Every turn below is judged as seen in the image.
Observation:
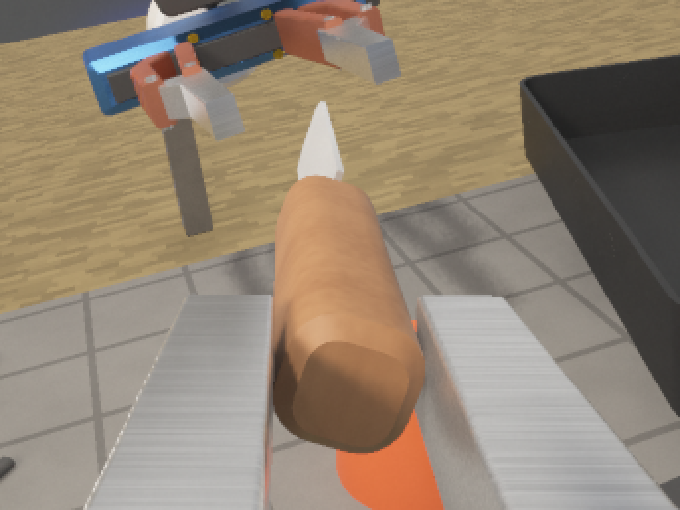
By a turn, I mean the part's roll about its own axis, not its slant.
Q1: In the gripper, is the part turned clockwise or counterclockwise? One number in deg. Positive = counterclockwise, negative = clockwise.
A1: -17
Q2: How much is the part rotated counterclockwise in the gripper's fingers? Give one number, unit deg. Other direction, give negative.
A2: -17
